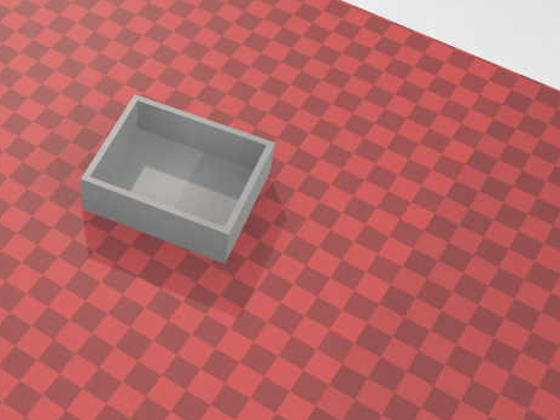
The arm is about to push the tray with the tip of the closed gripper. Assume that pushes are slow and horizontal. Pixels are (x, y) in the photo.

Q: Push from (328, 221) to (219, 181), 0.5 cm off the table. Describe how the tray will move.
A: It slides, and turns counterclockwise by about 10° (seen from above).
